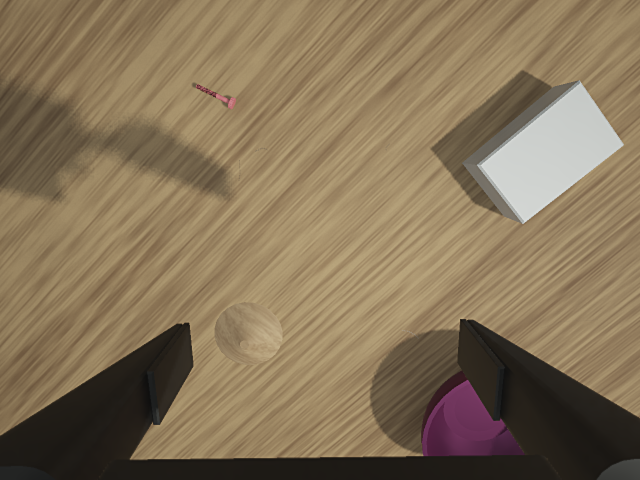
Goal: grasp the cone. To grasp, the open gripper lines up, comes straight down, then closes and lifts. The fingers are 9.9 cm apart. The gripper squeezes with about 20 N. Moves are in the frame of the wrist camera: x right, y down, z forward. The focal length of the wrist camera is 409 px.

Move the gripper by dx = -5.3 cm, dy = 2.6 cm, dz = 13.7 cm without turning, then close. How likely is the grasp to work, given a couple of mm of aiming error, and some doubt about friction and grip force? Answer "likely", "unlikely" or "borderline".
unlikely

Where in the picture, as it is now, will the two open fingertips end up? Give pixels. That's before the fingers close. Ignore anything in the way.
[178, 331] and [318, 329]

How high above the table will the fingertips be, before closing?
0.9 cm

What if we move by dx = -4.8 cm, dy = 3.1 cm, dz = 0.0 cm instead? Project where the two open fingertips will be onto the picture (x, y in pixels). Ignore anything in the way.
[63, 428] and [329, 425]

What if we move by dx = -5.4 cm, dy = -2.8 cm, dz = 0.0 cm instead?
[47, 268] and [312, 264]
